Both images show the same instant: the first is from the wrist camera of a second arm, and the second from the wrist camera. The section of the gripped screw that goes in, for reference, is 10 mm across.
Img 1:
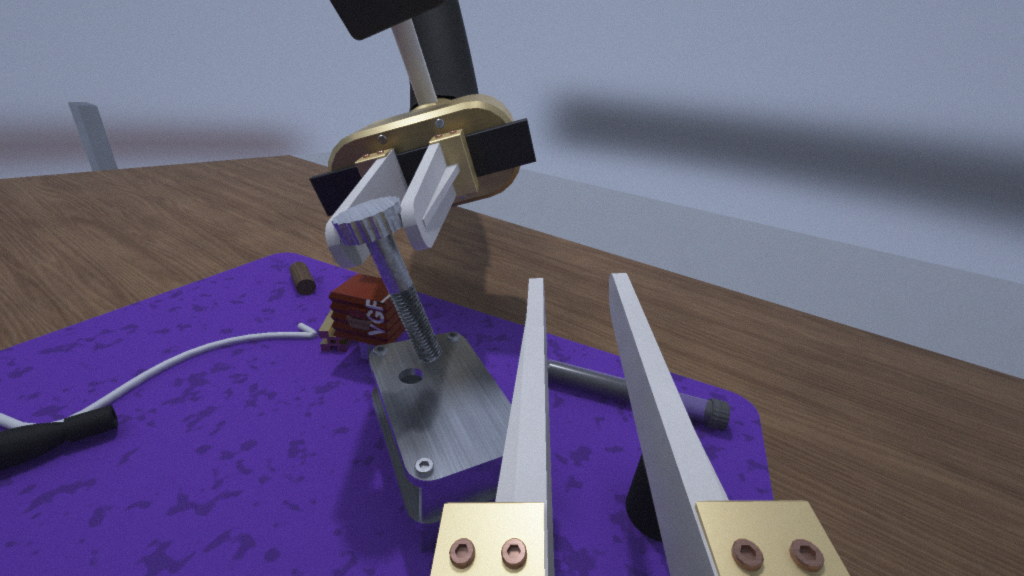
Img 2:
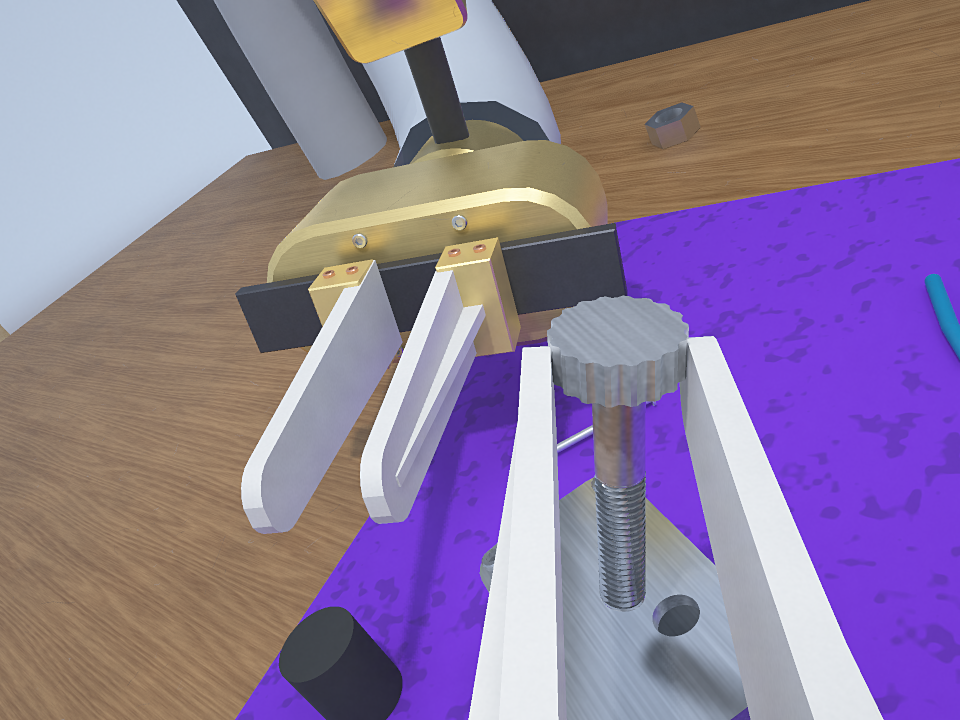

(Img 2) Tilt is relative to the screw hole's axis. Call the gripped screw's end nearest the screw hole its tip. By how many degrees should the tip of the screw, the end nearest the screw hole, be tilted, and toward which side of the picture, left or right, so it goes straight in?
20° to the right
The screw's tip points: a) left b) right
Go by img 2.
a
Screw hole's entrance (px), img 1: x=411, y=375
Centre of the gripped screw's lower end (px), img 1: x=430, y=355
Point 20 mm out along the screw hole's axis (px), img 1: x=410, y=337
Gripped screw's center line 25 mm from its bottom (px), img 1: x=409, y=307
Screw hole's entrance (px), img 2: x=675, y=615
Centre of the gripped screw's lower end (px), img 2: x=622, y=594
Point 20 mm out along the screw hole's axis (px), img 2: x=644, y=557
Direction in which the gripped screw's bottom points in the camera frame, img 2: [0.10, 0.84, 0.54]
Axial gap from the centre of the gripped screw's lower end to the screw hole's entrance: 11.3 mm
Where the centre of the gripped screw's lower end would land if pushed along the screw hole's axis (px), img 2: x=640, y=625
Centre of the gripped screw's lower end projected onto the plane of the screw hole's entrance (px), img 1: x=430, y=376
